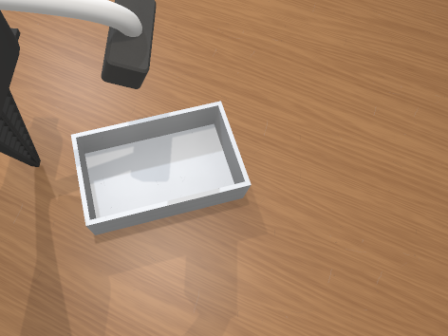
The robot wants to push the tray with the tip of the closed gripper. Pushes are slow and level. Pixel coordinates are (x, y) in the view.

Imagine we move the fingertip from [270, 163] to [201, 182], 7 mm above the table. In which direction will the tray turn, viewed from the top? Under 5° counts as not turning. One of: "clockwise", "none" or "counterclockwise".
clockwise
